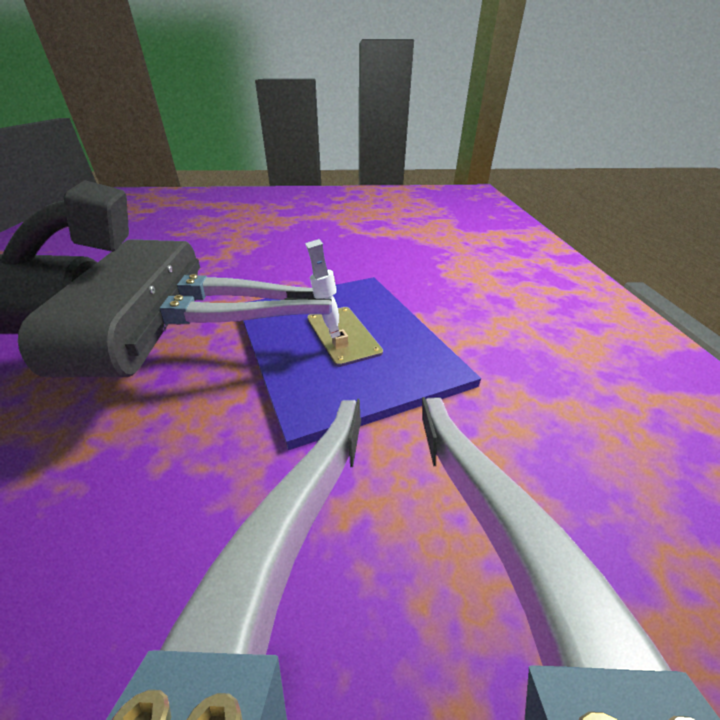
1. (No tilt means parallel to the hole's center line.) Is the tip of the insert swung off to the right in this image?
Yes.

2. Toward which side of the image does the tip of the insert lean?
Right

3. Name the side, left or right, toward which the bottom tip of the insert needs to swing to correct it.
left

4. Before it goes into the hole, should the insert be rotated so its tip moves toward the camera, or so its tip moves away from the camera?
It should be rotated so its tip moves toward the camera.

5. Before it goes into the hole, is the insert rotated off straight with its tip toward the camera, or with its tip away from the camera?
It's rotated with its tip away from the camera.

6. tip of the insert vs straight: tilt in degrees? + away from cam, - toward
+4°

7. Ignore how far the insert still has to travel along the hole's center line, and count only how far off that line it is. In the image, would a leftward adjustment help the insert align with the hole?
No

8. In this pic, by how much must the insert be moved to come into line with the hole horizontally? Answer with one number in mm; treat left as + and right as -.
-4.1 mm
